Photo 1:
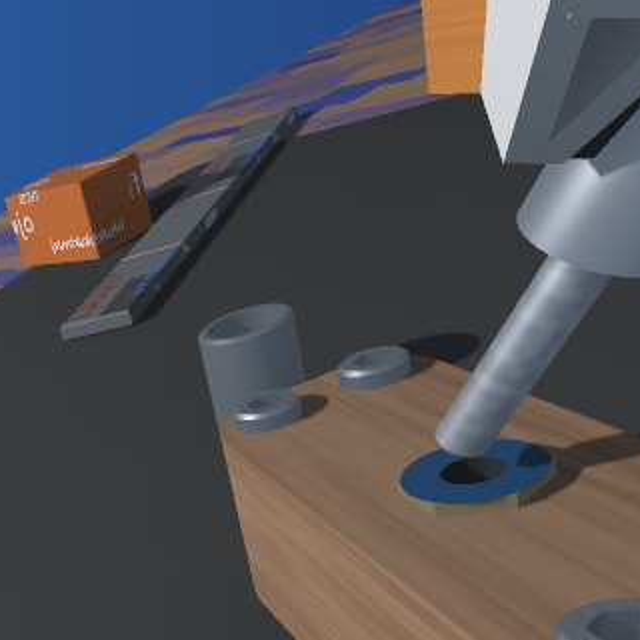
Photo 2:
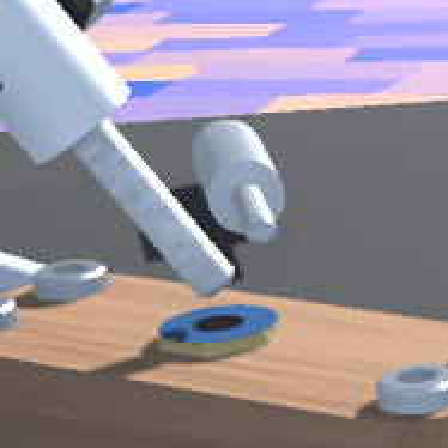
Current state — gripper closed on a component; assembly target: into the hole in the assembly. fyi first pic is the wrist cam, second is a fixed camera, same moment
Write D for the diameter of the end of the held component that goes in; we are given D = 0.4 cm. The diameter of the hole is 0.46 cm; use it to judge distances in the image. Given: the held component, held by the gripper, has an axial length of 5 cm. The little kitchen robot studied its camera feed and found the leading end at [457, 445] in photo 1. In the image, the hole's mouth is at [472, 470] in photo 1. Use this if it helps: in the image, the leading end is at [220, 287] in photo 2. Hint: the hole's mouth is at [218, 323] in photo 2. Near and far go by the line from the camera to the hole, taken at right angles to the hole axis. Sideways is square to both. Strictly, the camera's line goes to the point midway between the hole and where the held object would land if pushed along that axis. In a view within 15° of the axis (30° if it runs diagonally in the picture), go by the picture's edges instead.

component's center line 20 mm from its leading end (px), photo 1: [622, 203]
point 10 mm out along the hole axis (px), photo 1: [464, 357]
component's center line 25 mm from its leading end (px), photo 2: [27, 61]
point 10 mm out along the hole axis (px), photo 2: [202, 214]
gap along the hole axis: 3 mm
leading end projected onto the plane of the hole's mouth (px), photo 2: [224, 319]
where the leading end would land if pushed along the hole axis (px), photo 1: [460, 477]
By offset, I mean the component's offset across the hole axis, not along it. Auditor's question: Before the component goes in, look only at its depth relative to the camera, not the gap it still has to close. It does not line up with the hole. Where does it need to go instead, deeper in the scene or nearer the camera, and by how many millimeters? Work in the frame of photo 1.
Deeper in the scene, 1 mm
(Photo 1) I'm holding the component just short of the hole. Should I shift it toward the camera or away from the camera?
I should shift it away from the camera.
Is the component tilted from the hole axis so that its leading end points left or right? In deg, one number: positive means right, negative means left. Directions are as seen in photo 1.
-29
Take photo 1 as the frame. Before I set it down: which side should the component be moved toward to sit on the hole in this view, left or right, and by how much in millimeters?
Right, 1 millimeter
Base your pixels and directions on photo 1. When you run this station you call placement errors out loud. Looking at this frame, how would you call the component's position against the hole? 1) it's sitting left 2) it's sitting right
1
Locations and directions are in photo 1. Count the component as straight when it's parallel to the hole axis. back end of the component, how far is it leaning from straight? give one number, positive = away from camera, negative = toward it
-13°
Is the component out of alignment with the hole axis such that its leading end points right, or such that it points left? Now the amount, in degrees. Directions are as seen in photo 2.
right, 31 degrees
